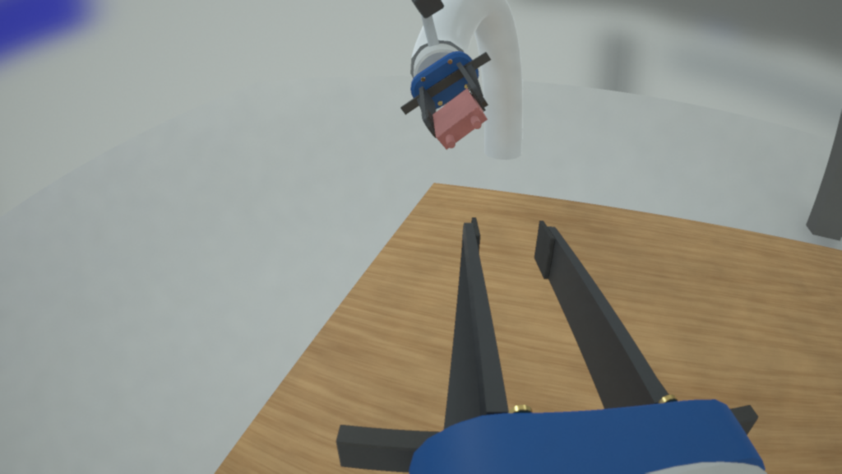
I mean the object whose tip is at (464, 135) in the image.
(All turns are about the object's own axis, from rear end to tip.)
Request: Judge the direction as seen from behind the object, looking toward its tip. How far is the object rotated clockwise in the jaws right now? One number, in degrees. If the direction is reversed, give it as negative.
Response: 5
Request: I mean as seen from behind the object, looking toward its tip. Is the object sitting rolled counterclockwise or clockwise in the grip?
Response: clockwise
